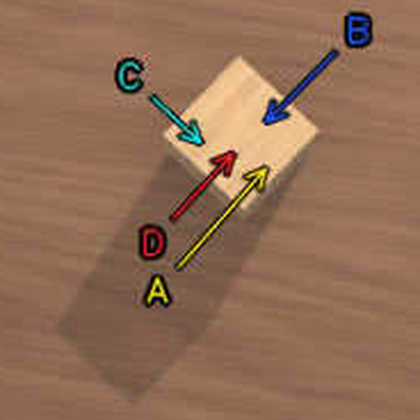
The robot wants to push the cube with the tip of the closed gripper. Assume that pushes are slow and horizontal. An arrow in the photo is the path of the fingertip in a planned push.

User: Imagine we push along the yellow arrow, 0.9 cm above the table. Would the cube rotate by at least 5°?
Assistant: Yes
